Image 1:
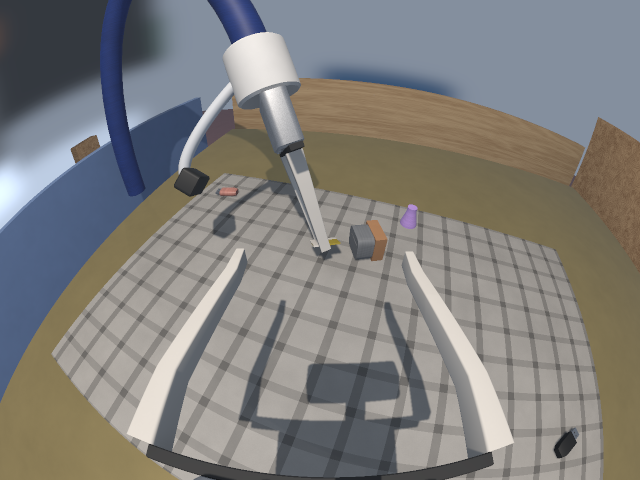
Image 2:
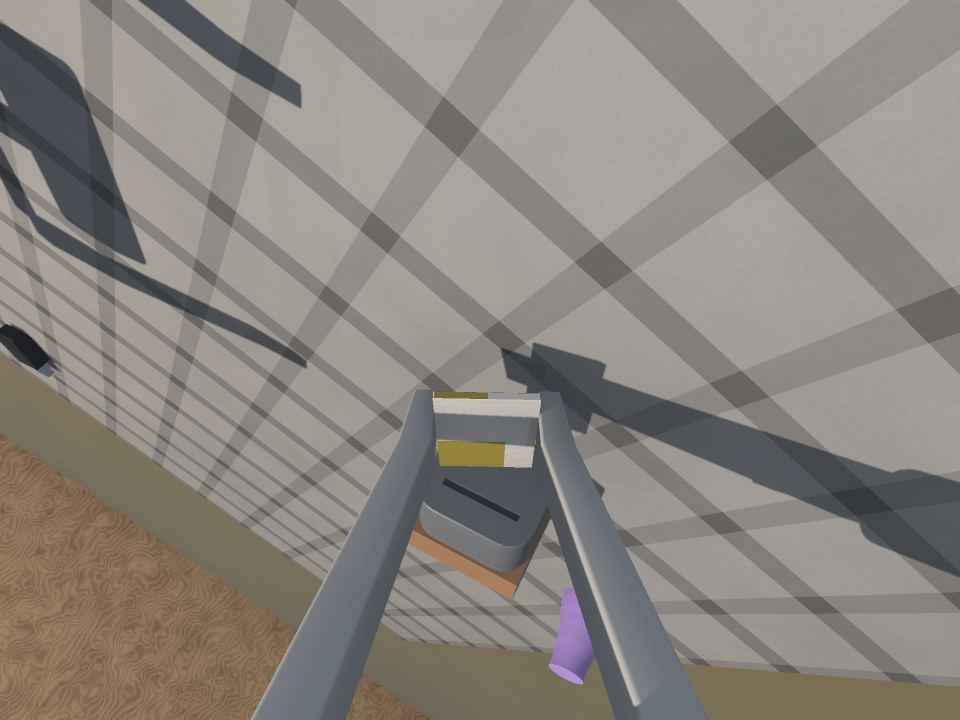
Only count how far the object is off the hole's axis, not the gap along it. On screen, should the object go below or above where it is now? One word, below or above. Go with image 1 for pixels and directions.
above
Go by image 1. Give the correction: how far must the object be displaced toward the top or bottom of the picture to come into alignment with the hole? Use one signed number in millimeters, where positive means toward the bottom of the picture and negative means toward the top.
-1.0 mm
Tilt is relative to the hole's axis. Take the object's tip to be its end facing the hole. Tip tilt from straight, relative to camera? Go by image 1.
3° away from the camera.
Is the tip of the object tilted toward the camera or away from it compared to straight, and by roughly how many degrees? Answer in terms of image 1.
Away from the camera, 3°
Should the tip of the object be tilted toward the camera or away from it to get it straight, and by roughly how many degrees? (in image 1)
Toward the camera, 3°
